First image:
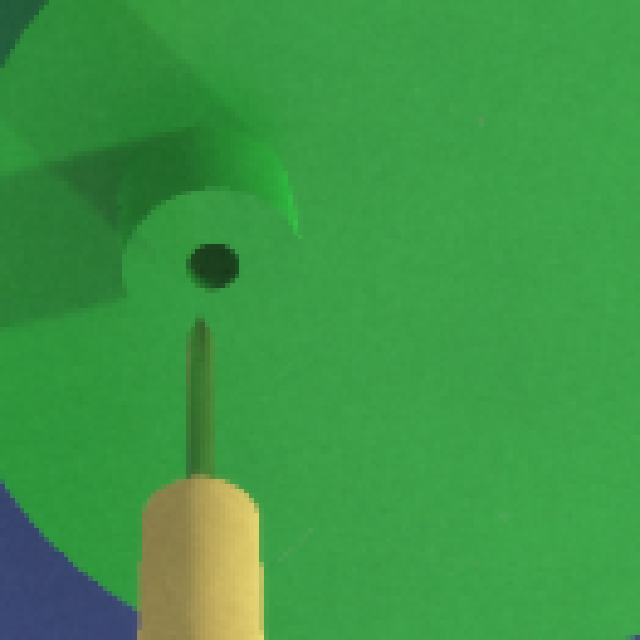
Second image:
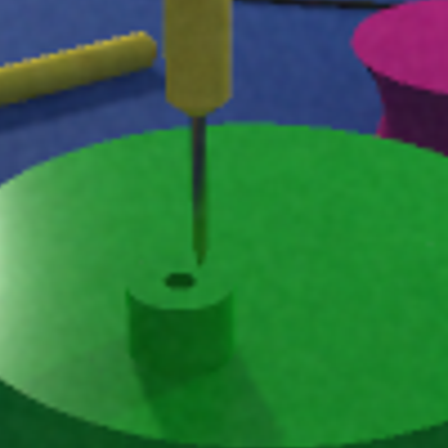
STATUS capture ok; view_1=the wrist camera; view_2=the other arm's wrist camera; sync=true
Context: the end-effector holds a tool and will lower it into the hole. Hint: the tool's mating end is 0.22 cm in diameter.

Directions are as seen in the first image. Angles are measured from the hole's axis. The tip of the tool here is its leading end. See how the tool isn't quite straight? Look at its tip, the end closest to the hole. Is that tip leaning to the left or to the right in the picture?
Right
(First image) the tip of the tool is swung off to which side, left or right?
right
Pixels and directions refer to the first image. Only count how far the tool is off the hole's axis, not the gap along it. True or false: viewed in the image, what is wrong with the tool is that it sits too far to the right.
False
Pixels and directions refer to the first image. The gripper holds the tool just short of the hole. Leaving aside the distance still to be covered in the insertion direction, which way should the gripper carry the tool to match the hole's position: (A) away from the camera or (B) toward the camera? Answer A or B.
B
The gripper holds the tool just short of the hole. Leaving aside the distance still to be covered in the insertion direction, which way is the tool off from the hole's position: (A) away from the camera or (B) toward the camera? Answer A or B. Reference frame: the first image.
A
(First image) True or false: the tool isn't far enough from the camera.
False
